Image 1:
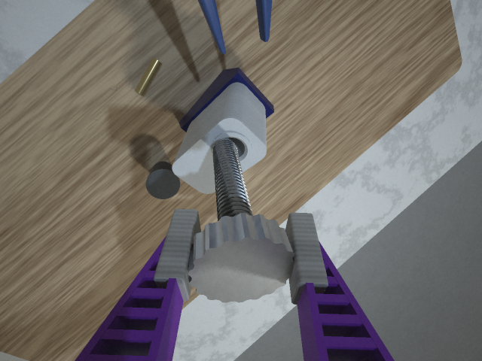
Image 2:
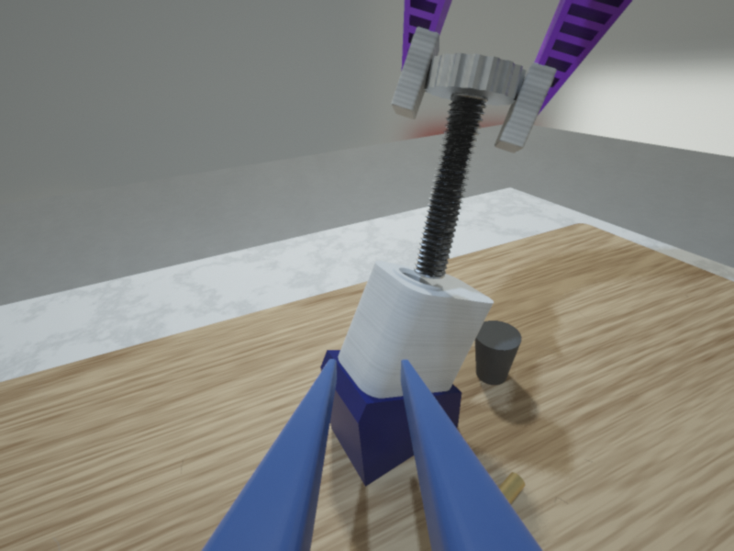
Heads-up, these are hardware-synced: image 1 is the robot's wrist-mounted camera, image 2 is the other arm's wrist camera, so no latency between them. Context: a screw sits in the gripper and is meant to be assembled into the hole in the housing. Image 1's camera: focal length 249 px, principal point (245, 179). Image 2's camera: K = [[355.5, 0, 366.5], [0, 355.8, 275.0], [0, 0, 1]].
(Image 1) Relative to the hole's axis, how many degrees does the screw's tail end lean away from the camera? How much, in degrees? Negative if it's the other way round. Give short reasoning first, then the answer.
If it were straight, the screw would be seen about 36° from end-on
It's seen about 29° from end-on
Its tail end leans 36 - 29 = 7° towards the camera, so its tip points away from the camera
So: -7
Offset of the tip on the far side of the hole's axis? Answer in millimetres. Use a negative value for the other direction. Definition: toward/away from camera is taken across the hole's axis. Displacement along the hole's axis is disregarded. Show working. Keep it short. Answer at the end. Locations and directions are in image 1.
Image 1: tip at (224, 149), hole at (231, 150)
Image 2: tip at (429, 273), hole at (418, 276)
Let g be the gap along the axis, d the offset away from image 1's camera, and s the offset to the right in image 1
s ≈ -4.7 mm
In image 1 it looks 0.3 mm out along the axis: 0.58 g + 0.81 d + 0.02 s = 0.3
In image 2 it looks 3.4 mm out along the axis: 0.98 g + 0.22 d + 0.03 s = 3.4
Solving: g = 4.2 mm, d = -2.5 mm
So: -2.5
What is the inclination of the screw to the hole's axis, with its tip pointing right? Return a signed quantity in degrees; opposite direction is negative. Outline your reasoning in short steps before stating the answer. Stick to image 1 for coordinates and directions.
Tip at (224, 149)
50 mm back along its center line: (232, 200)
If it were straight, that would be at (213, 207)
The difference has a component of 17.0 px right
At about 2.06 px/mm, that's 17.0 / 2.06 = 8.3 mm
Its tail end leans asin(8.3 / 50) = 10° that way, so its tip points left
So: -10
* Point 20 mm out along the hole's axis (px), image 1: (229, 169)
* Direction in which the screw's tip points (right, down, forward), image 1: [-0.14, -0.58, 0.80]
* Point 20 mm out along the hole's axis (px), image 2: (433, 239)
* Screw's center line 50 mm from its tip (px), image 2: (452, 169)
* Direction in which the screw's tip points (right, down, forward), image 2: [-0.15, 0.93, 0.34]
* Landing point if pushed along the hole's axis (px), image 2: (425, 281)
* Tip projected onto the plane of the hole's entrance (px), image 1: (225, 145)
